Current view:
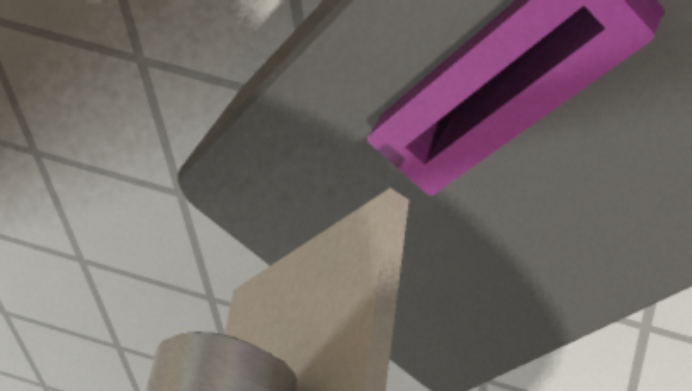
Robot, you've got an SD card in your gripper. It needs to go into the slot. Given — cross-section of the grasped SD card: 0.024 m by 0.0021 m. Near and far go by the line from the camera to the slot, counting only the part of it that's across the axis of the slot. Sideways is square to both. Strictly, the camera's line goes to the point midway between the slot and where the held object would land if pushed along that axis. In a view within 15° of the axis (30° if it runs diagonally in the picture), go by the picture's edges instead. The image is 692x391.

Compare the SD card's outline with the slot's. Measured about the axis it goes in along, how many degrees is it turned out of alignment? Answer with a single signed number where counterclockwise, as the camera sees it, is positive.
-6 degrees
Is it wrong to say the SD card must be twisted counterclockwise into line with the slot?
No
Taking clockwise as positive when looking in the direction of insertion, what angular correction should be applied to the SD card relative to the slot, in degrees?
-6°
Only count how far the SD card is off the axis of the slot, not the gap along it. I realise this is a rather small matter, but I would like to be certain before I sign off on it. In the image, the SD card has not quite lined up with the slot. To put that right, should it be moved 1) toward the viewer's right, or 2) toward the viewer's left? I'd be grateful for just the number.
1
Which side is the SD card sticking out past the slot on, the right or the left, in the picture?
left
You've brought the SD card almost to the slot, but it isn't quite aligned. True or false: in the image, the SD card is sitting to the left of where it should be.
True
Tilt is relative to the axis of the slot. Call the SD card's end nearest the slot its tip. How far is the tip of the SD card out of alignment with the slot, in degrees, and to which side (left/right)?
17 degrees, left
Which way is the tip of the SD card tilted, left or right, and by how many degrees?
Left, 17 degrees
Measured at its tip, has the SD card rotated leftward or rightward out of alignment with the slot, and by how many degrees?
Leftward, 17°
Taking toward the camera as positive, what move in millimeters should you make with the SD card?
20.7 mm
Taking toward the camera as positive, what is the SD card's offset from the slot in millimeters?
-20.7 mm
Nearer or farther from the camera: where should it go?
nearer
